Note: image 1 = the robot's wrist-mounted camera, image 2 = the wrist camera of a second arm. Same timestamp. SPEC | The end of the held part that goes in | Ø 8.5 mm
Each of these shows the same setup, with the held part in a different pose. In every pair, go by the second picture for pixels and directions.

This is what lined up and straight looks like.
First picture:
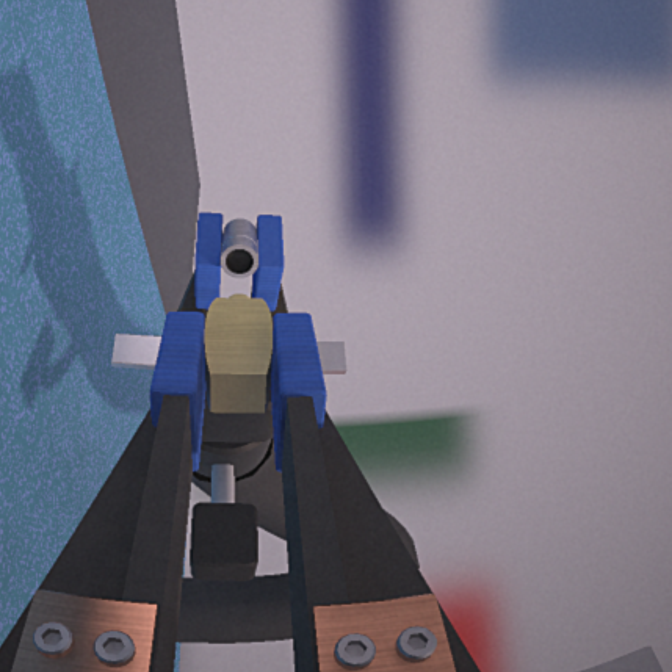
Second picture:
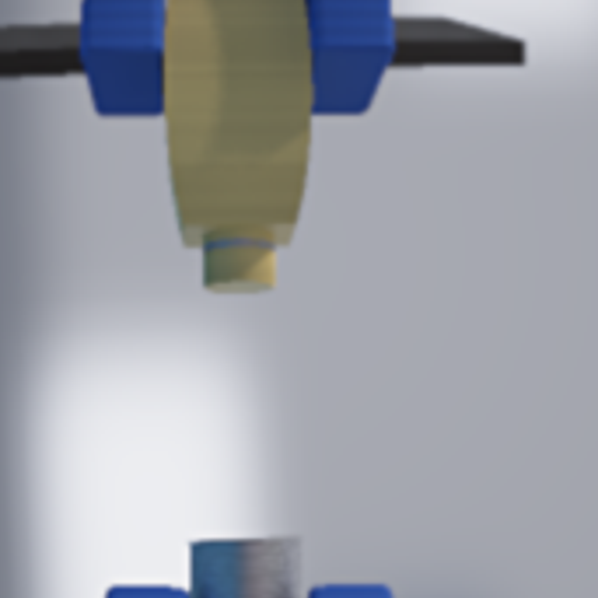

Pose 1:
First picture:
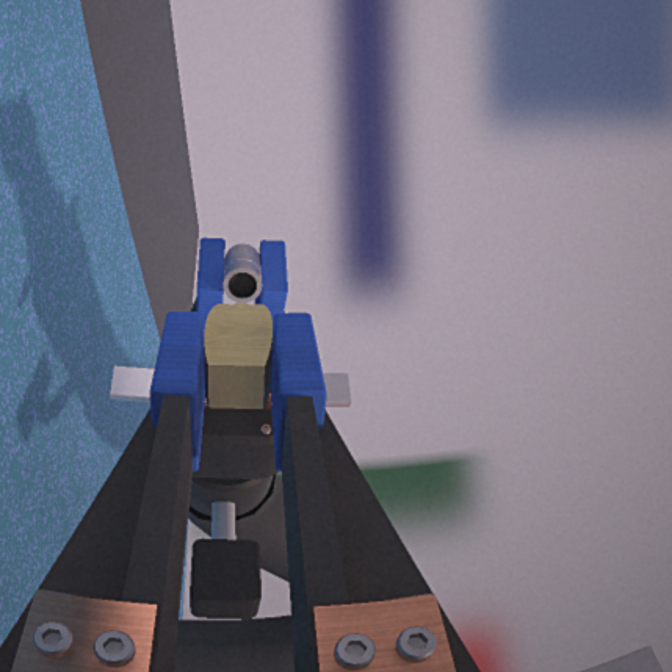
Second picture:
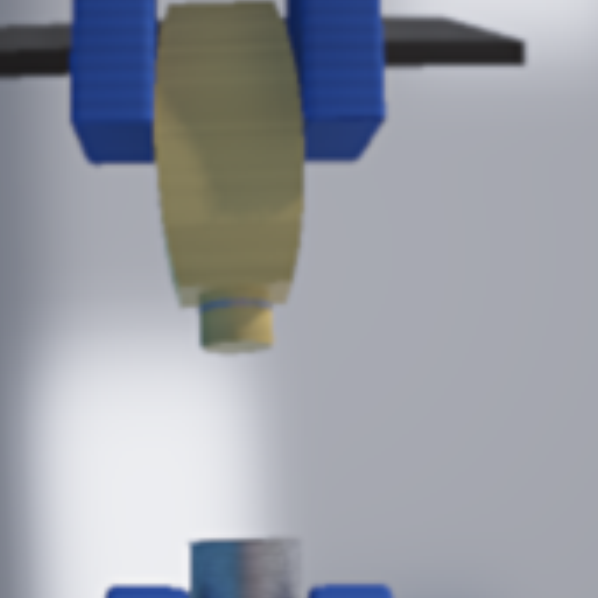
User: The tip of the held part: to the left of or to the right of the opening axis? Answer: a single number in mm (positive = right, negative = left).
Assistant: -0.4
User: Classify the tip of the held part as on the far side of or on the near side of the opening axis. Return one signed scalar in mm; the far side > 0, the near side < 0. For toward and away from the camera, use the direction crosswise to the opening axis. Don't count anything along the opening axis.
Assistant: 0.4
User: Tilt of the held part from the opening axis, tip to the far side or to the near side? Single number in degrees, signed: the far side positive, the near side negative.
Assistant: -2
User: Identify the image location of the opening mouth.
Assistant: (245, 539)
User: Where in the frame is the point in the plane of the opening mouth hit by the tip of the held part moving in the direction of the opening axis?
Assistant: (241, 539)
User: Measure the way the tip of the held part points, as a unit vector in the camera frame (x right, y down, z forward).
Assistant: [0.05, 0.97, -0.25]

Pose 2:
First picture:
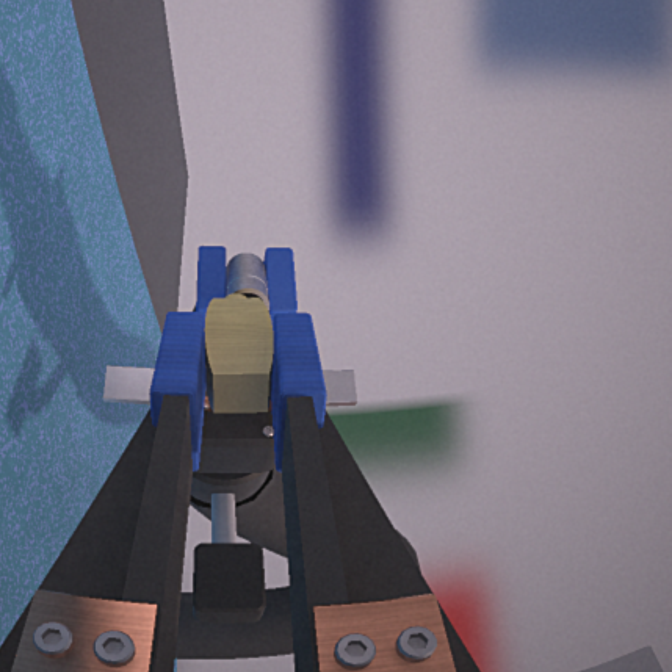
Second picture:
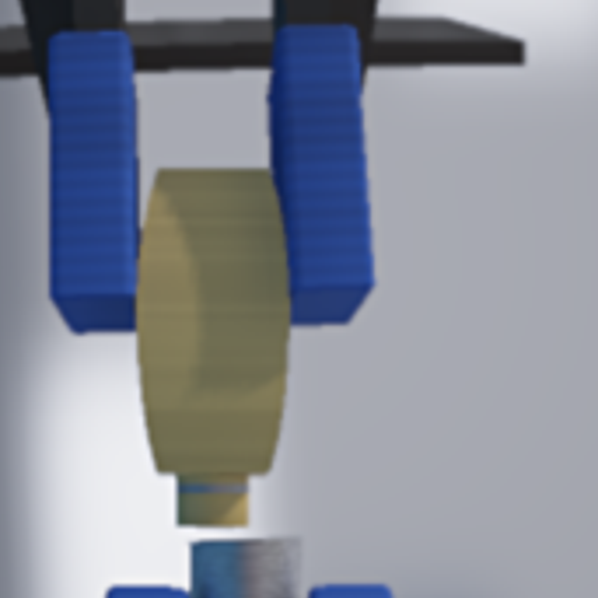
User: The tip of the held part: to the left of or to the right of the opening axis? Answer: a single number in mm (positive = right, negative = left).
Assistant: -3.7
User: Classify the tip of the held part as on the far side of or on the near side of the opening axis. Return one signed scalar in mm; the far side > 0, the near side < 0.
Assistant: 1.2
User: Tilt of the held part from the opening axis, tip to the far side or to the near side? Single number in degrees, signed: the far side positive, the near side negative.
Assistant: -1
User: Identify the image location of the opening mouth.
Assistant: (245, 539)
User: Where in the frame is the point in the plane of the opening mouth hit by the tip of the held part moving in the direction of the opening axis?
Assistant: (212, 539)
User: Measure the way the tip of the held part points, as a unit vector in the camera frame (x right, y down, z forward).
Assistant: [0.00, 0.97, -0.22]

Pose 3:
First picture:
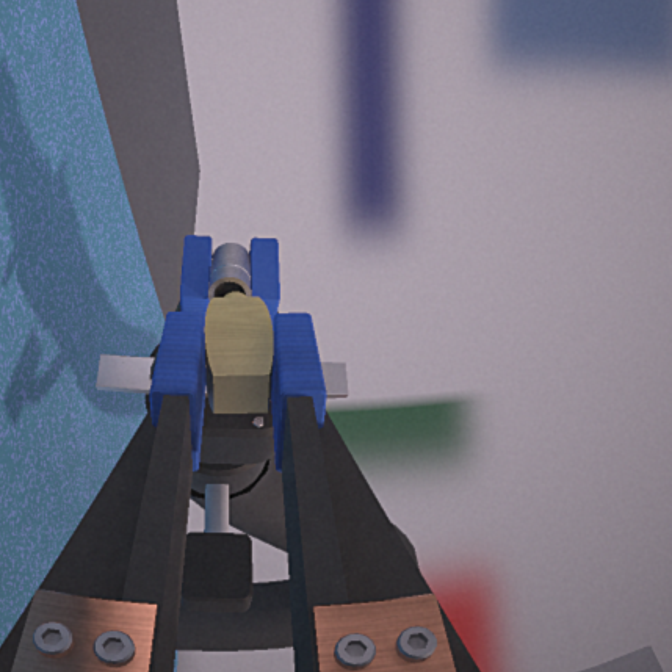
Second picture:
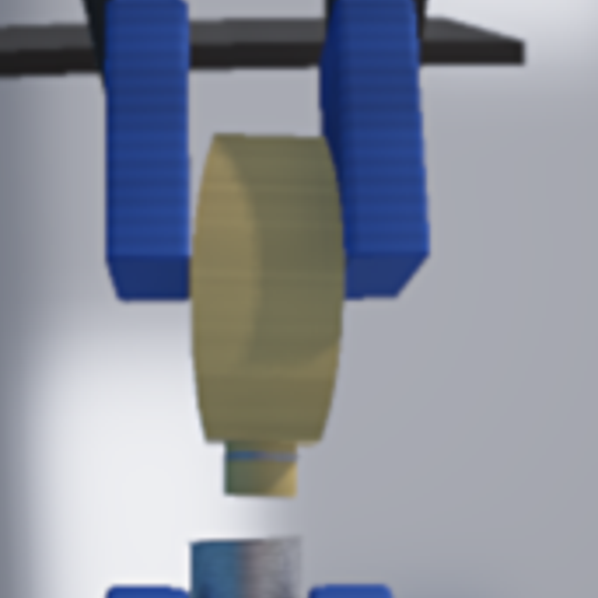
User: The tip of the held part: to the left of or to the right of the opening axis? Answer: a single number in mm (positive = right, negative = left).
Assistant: 1.7
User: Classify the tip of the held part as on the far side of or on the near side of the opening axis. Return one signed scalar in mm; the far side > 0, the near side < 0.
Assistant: 0.1
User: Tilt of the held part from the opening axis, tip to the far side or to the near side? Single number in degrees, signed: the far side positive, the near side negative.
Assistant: -1
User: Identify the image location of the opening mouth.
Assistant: (245, 539)
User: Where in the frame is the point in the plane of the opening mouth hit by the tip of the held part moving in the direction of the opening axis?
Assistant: (260, 538)
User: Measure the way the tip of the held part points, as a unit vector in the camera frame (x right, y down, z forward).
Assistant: [-0.02, 0.98, -0.21]
